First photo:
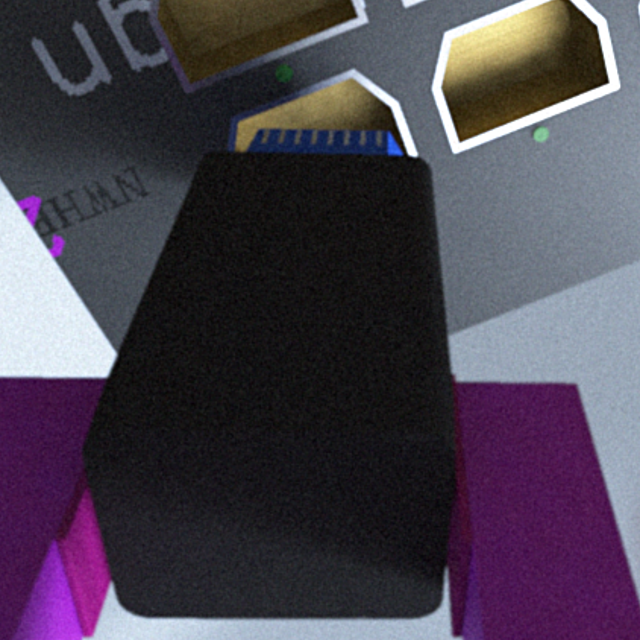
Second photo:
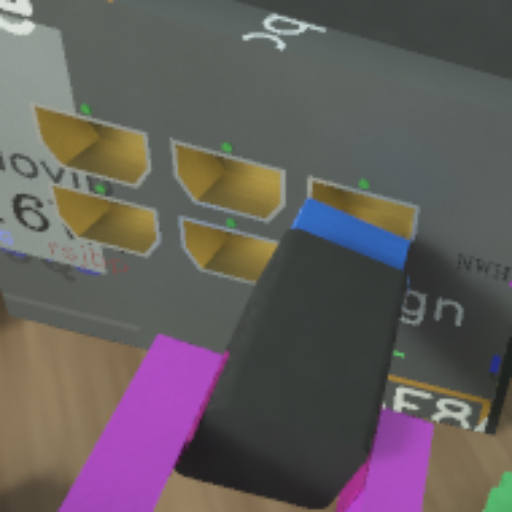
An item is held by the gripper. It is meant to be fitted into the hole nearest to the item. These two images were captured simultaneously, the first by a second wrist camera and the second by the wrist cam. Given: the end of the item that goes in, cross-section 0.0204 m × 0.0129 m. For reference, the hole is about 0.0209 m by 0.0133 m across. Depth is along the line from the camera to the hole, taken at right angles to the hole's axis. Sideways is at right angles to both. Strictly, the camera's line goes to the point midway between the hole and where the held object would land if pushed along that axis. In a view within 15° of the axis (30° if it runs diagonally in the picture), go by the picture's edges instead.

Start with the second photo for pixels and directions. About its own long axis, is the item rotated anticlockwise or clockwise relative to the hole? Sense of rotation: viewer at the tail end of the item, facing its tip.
Clockwise
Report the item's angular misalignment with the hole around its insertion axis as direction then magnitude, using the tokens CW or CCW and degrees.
CW 20
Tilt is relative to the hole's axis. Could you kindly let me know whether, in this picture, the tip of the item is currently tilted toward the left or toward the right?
The tip is tilted toward the left.
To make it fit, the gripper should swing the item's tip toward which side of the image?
Right
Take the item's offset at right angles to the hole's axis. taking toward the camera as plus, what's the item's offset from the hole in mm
+0.9 mm
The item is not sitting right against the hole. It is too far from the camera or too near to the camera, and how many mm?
Too near to the camera, by 0.9 mm.
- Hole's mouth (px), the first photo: (316, 147)
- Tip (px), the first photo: (325, 180)
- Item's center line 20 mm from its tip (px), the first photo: (311, 279)
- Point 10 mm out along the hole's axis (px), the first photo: (324, 180)
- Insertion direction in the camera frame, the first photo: [-0.19, -0.46, 0.87]
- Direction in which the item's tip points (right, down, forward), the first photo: [-0.02, -0.52, 0.85]
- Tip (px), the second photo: (346, 240)
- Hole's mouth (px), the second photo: (361, 219)
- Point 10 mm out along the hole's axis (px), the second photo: (342, 250)
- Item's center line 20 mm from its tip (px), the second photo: (321, 315)
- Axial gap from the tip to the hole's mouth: 7.9 mm
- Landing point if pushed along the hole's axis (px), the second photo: (362, 216)
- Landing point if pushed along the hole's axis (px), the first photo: (318, 154)
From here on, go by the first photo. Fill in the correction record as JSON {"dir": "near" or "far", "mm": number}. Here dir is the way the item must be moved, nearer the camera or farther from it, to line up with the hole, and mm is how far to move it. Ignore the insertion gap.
{"dir": "near", "mm": 0.9}
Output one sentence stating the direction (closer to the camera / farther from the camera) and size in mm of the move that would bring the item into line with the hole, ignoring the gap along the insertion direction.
Move it 0.9 mm closer to the camera.
